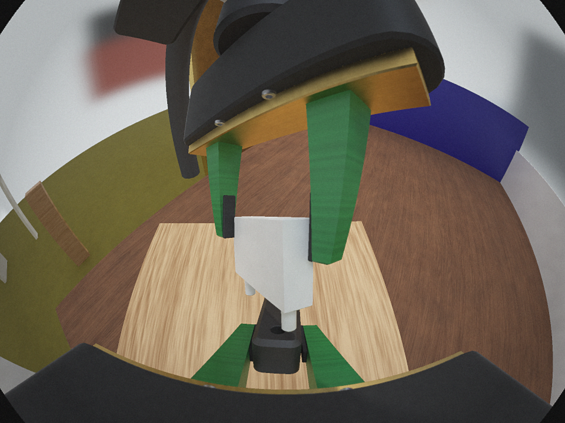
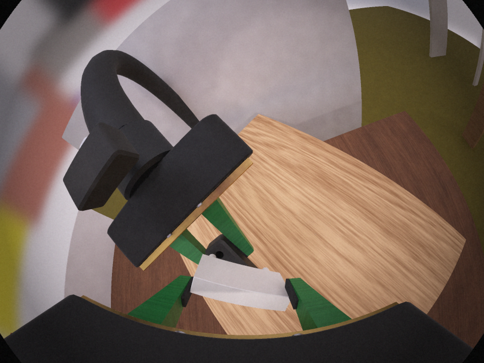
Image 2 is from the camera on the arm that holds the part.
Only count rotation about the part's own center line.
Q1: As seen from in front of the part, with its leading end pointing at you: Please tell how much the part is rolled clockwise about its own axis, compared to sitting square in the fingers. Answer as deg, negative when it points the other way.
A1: -16
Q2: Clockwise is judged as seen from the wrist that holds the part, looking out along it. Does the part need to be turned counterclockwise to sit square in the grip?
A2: yes
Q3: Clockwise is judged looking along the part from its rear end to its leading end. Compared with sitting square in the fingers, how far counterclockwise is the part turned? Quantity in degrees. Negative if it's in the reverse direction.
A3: -16
